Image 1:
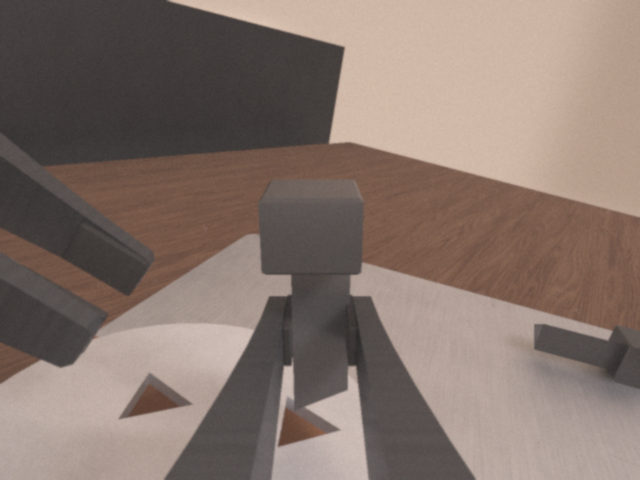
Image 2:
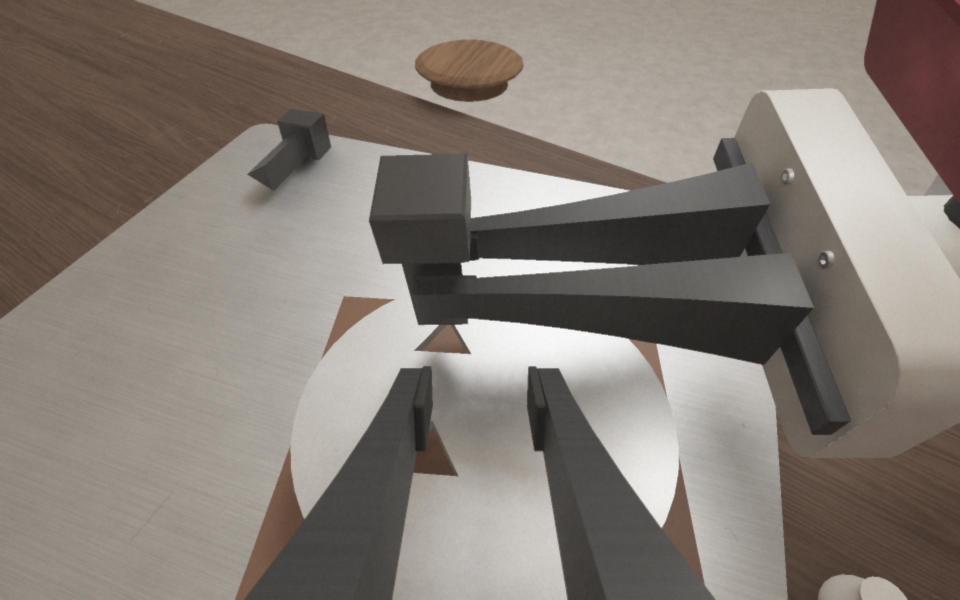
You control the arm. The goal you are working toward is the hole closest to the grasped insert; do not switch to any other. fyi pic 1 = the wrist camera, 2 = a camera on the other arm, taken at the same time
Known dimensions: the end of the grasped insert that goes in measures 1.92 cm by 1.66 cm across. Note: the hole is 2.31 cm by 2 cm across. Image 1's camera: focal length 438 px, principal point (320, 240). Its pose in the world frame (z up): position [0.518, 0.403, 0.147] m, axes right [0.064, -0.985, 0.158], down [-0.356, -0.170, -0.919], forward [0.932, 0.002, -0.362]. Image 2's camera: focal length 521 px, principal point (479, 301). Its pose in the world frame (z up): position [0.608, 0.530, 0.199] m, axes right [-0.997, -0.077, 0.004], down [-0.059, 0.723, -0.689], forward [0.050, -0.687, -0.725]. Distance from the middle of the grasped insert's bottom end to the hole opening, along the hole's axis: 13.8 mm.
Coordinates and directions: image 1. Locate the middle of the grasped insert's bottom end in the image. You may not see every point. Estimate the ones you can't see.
(313, 391)
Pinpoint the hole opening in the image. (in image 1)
(302, 423)
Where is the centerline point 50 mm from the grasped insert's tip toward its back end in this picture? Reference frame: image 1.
(312, 243)
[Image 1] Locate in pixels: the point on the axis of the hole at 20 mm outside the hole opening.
(311, 374)
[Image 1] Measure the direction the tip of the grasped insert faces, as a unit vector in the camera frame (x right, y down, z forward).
[0.00, 0.95, 0.32]
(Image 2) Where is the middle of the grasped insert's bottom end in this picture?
(444, 313)
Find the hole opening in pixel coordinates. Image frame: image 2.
(444, 339)
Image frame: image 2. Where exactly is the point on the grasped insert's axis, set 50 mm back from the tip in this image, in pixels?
(427, 223)
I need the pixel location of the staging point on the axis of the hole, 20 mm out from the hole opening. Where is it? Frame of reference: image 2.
(442, 305)
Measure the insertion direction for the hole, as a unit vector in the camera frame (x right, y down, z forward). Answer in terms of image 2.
[0.00, 0.69, 0.73]
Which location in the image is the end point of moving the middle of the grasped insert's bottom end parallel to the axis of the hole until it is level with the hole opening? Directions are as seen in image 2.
(445, 336)
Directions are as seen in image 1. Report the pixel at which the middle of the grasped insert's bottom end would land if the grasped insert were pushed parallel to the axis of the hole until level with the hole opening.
(306, 424)
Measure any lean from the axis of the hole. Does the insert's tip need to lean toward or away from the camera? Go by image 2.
It needs to lean toward the camera.
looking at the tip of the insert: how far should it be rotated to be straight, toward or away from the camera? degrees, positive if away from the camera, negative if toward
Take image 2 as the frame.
-8.7°
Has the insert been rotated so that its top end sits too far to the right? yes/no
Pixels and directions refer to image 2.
no
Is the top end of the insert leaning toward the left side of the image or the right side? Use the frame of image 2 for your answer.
Left side
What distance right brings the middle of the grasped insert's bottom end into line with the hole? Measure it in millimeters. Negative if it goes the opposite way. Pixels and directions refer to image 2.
-0.5
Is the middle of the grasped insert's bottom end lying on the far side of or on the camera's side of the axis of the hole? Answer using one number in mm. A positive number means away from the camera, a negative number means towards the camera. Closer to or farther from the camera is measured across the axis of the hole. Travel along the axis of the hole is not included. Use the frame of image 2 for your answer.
1.5
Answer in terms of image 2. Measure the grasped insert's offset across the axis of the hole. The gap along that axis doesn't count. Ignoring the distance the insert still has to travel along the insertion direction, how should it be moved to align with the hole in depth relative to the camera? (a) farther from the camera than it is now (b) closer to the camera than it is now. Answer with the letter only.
b
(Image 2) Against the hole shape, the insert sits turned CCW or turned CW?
CCW
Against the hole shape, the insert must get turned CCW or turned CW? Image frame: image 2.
CW
